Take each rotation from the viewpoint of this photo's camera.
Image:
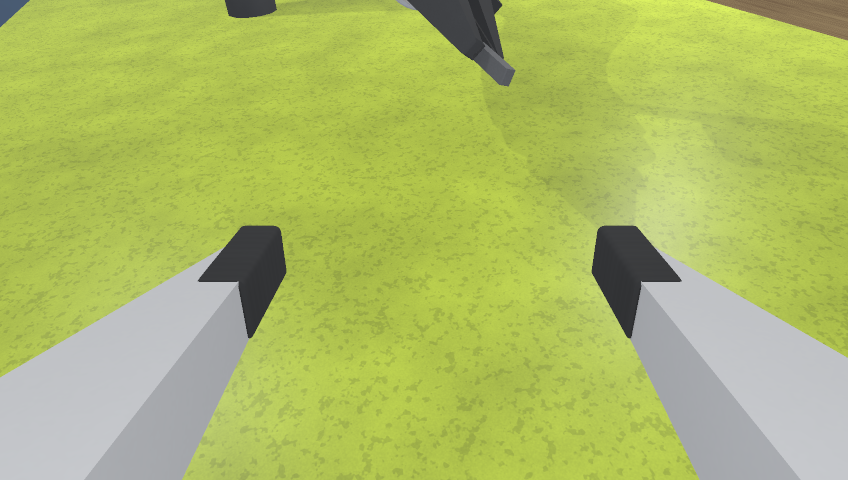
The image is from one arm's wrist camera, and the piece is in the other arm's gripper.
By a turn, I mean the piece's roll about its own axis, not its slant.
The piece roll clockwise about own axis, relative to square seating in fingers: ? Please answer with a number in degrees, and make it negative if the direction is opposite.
-19
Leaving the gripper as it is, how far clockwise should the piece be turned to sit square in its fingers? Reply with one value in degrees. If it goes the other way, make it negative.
19
